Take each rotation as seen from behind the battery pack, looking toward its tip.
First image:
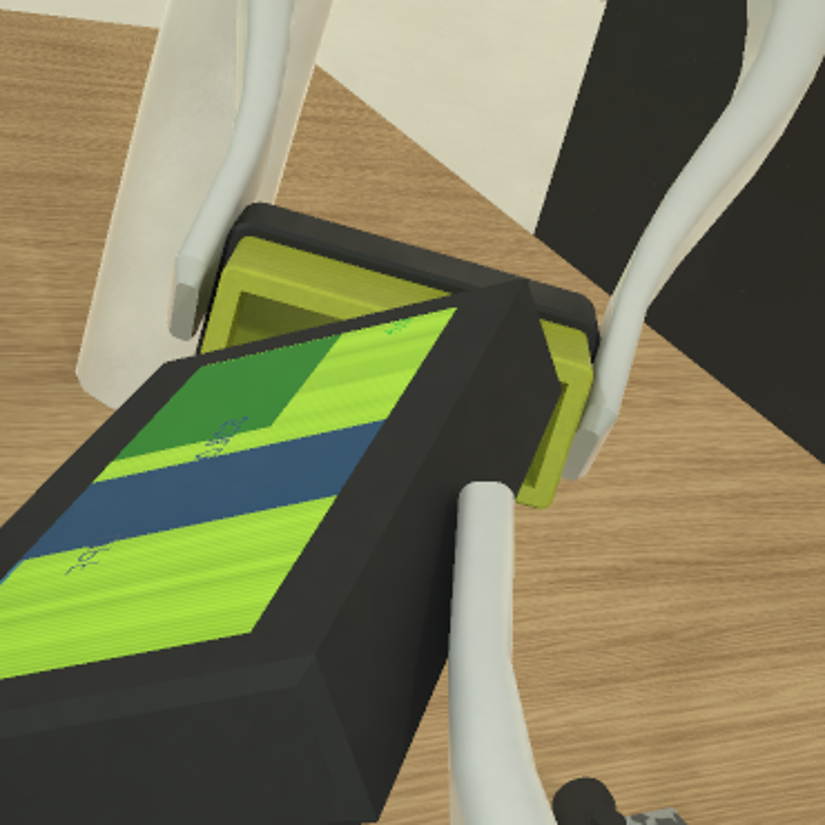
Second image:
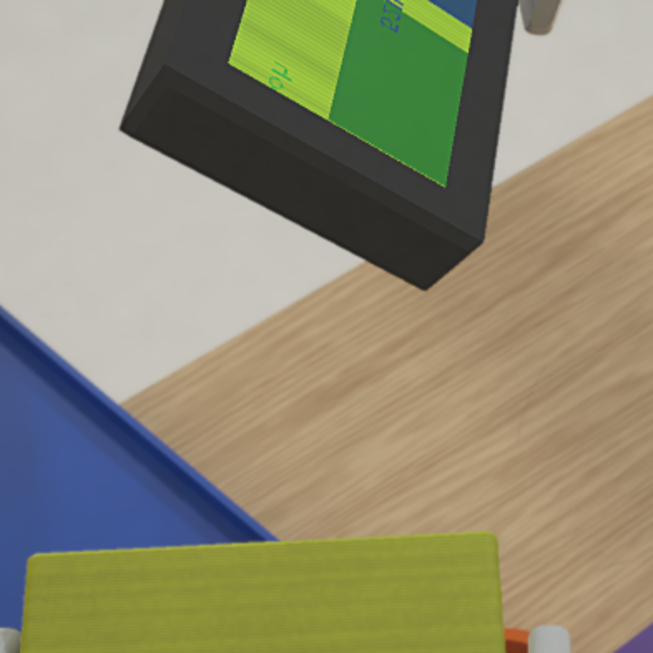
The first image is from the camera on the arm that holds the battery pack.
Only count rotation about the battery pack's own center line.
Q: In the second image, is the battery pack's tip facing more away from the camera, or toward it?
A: toward
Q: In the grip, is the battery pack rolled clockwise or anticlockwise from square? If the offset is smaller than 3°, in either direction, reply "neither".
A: anticlockwise
